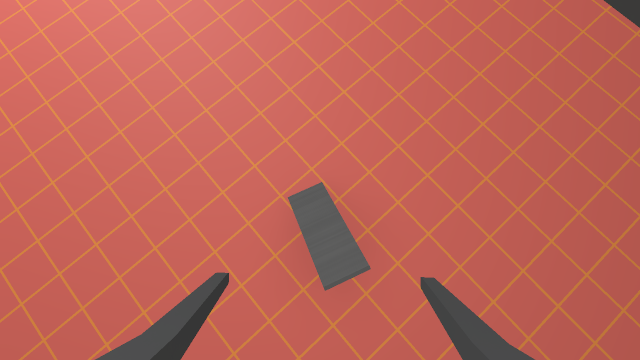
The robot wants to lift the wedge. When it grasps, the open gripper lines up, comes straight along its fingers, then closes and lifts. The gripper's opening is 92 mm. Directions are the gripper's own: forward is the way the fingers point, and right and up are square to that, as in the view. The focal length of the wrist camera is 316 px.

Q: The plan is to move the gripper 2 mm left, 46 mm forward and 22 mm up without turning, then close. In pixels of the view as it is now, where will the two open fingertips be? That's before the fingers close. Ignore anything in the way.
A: (248, 212) and (397, 215)

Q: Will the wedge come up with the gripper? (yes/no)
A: no

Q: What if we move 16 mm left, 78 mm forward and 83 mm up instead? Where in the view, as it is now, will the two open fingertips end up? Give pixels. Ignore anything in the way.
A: (237, 115) and (369, 117)

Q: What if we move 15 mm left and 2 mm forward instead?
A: (200, 274) and (388, 278)

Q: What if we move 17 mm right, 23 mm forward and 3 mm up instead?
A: (271, 254) and (438, 258)

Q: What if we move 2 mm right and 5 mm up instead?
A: (232, 268) and (425, 272)

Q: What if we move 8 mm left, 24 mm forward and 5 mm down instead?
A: (227, 267) and (391, 270)

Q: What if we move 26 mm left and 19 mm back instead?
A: (153, 293) and (370, 299)
